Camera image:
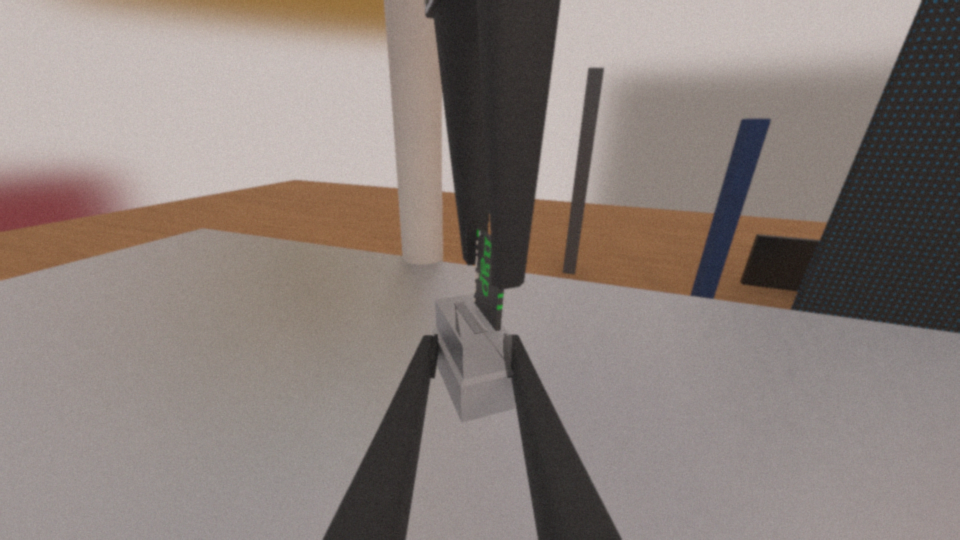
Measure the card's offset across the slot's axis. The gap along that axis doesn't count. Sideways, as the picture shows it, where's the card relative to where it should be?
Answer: Too far right
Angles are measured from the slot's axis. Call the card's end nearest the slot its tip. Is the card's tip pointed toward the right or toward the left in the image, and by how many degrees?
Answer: Toward the left, 3°
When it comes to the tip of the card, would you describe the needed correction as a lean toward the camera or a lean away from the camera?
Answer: Toward
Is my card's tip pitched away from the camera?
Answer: Yes.
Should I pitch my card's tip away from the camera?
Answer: No.
